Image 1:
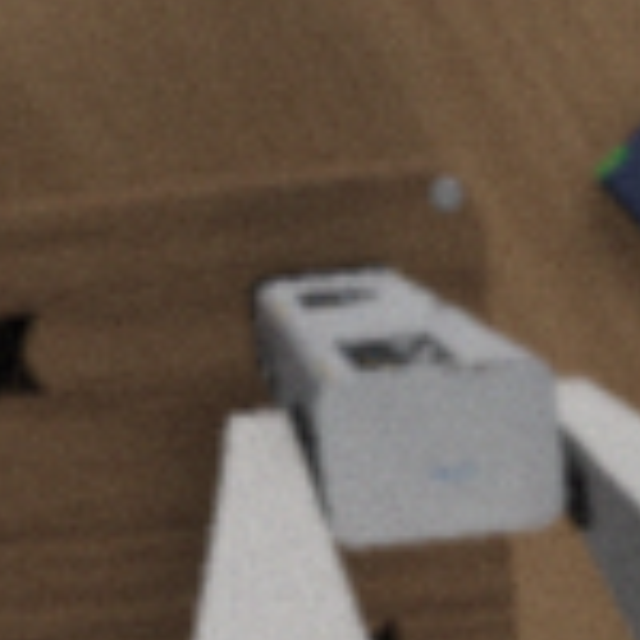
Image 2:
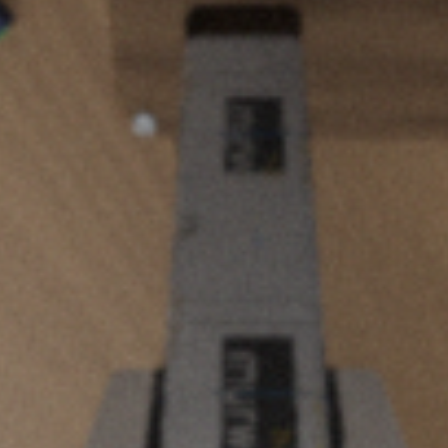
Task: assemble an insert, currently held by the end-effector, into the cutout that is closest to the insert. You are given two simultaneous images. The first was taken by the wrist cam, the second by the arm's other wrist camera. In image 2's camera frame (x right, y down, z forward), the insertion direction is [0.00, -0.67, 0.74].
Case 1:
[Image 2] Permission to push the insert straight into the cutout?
Yes. It's lined up and straight, so push it straight in.
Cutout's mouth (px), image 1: (324, 322)
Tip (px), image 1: (332, 330)
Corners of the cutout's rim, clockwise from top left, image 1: (247, 277), (392, 261), (402, 366), (257, 382)
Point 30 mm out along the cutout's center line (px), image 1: (345, 344)
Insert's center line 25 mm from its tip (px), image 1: (349, 350)
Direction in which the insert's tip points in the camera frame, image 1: [0.02, -0.15, 0.99]
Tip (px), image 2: (243, 75)
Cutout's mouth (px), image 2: (243, 43)
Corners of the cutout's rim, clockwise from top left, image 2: (184, 4), (302, 4), (300, 80), (186, 80)
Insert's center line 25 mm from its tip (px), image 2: (244, 152)
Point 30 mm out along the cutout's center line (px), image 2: (243, 131)
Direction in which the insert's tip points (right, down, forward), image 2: [0.00, -0.67, 0.74]
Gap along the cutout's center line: 11.5 mm
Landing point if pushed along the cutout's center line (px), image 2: (243, 43)
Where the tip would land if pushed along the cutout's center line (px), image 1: (324, 322)
